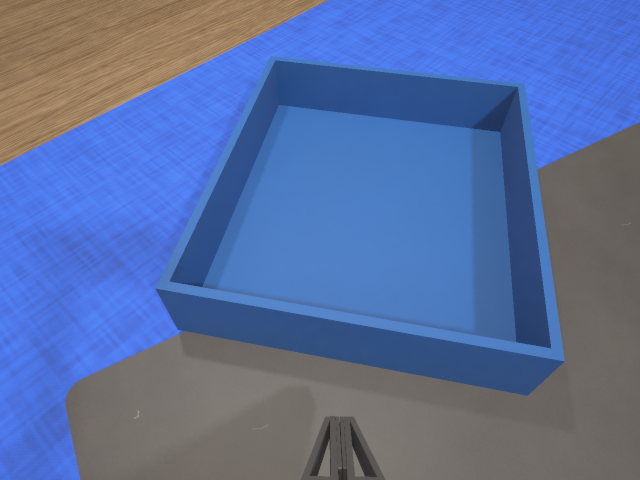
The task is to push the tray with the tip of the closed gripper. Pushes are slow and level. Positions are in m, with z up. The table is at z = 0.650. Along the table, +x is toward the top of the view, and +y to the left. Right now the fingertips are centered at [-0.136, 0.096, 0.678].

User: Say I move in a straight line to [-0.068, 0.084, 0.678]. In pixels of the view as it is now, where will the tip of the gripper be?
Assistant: [363, 256]

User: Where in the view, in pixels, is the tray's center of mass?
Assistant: [371, 200]

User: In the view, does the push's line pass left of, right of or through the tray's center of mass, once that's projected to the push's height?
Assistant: Through it

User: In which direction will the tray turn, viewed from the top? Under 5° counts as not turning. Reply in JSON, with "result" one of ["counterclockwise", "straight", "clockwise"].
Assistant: {"result": "straight"}
